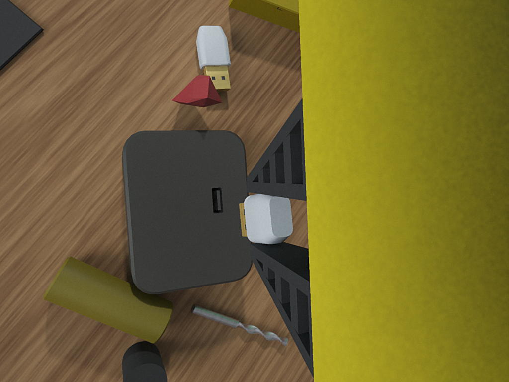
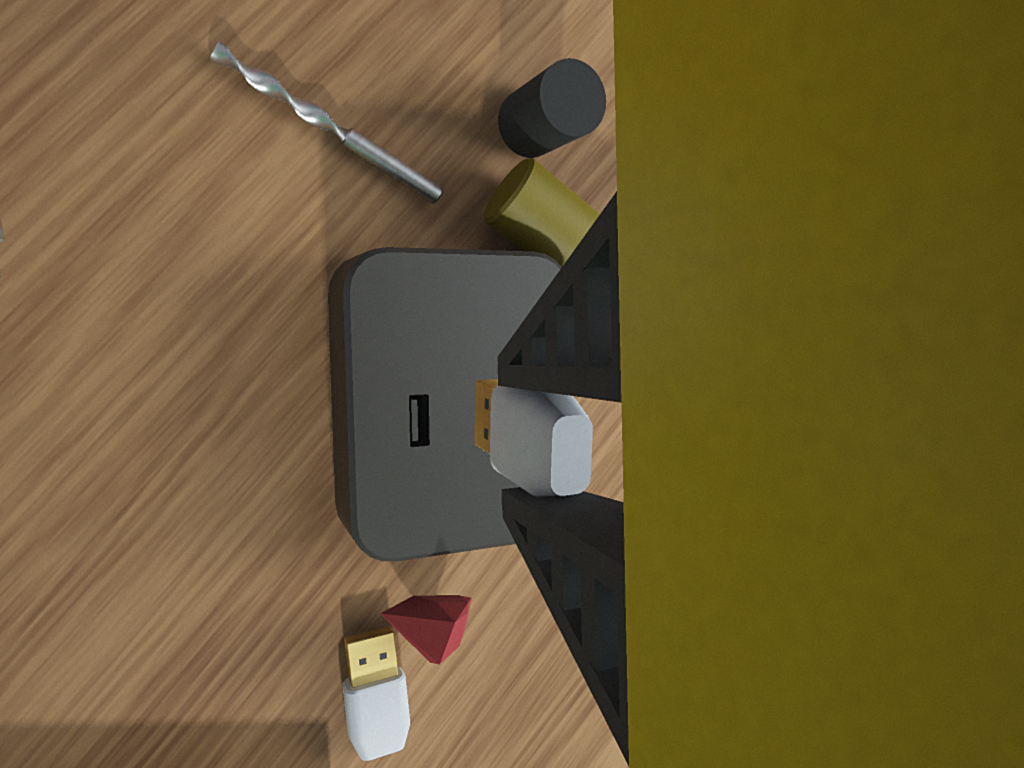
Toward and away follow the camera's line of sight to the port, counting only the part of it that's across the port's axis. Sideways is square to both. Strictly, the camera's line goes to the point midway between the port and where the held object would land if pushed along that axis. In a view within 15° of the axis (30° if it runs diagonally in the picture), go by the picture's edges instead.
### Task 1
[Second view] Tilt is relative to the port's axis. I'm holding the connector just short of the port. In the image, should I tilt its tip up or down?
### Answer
Down
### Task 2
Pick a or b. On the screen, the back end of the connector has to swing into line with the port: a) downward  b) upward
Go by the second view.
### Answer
b
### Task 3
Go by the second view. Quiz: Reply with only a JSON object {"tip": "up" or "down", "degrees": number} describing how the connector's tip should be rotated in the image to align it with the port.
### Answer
{"tip": "down", "degrees": 4}
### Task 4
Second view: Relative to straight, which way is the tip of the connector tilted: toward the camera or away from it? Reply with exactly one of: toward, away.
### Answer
toward
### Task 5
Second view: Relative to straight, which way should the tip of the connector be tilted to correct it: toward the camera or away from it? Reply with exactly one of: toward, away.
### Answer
away
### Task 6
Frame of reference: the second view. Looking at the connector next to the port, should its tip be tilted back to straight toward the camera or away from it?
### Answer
Its tip should be tilted back away from the camera.
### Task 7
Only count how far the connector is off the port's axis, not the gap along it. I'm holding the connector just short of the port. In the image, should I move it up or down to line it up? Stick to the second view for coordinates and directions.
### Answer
down
